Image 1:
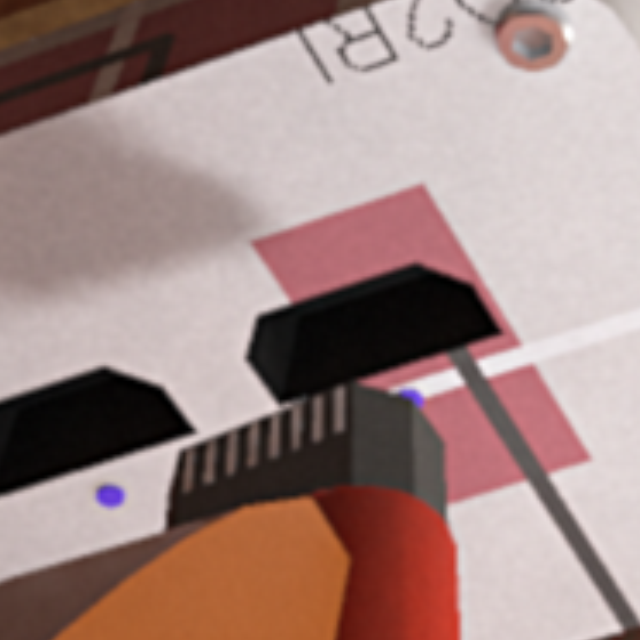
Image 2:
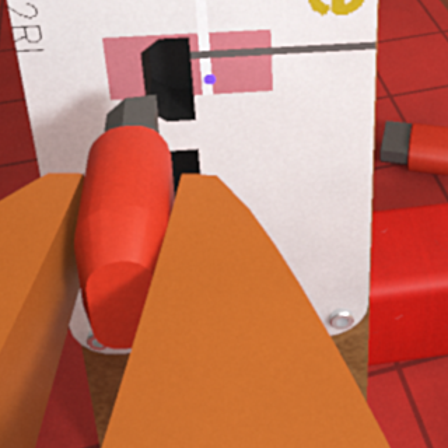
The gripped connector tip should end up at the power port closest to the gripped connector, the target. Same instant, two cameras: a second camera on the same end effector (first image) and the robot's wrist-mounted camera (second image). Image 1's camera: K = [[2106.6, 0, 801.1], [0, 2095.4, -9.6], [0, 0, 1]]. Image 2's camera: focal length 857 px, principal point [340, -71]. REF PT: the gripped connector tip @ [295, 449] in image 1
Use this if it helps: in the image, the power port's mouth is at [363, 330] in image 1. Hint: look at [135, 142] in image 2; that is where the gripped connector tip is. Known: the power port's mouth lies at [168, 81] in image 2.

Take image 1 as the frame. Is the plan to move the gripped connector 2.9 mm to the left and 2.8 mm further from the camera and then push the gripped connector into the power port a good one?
No. That move goes the wrong way. Tilt the gripped connector's rear end 7 degrees to the left, pivoting on its tip. Move the gripped connector 2.9 mm to the right and 2.8 mm further from the camera. Then push it straight in.
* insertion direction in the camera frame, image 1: [-0.06, -0.54, 0.84]
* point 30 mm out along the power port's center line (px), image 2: [151, 209]
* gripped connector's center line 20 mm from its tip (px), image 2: [128, 229]
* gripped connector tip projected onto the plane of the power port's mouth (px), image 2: [145, 86]
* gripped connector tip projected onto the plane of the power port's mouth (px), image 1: [327, 293]
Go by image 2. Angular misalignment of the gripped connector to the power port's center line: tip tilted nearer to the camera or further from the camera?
further
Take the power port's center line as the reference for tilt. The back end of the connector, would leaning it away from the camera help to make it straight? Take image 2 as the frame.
Yes
